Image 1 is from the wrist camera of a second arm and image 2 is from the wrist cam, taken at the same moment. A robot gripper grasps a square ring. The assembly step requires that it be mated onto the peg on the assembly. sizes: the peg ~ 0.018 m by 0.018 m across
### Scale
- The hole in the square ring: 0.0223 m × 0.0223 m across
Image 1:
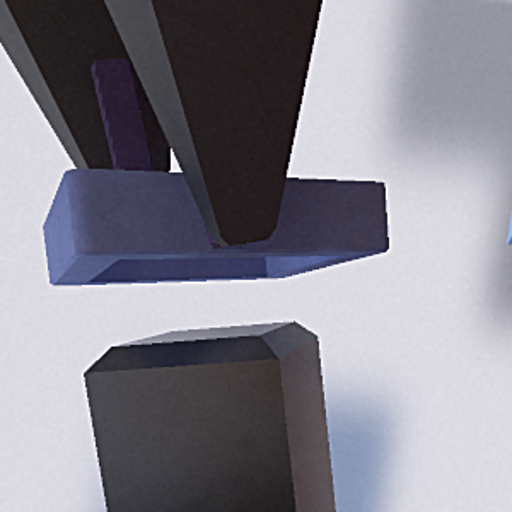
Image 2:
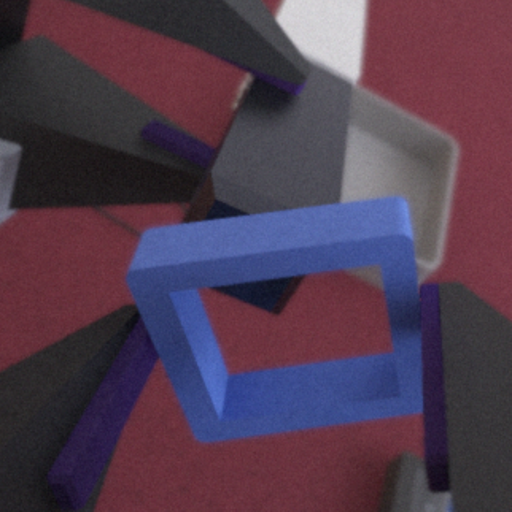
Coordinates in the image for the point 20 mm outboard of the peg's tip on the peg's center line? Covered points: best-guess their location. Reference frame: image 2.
[205, 388]

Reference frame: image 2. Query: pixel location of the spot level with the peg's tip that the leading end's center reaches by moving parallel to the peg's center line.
[303, 269]

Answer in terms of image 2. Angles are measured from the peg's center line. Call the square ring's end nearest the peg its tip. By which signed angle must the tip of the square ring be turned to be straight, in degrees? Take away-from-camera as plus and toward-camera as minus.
+2°

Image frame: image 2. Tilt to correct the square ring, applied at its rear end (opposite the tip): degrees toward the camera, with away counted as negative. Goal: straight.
2°

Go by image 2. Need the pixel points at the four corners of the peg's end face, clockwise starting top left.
[215, 198], [316, 243], [269, 312], [173, 274]

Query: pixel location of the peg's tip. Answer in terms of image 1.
[211, 332]

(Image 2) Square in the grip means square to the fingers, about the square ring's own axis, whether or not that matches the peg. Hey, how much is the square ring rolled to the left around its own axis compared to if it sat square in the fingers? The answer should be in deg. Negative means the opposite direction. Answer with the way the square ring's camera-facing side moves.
0

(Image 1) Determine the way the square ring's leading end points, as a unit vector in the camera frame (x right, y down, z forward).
[0.07, 0.99, 0.11]

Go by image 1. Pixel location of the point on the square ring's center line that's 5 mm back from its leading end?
[203, 223]

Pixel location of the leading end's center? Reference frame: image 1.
[208, 270]

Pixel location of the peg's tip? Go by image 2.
[244, 259]

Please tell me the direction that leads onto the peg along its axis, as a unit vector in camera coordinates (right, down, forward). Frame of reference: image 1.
[0.09, 0.98, 0.19]

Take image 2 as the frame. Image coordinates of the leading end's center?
[297, 304]

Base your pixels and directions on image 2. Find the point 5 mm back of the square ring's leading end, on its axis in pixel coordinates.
[295, 336]

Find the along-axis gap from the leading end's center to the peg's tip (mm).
6

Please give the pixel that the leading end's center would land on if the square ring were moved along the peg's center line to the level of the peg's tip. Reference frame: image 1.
[215, 327]

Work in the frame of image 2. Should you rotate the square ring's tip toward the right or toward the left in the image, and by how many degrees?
Toward the right, 4°

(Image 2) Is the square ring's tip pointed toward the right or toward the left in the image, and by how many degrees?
Toward the left, 4°
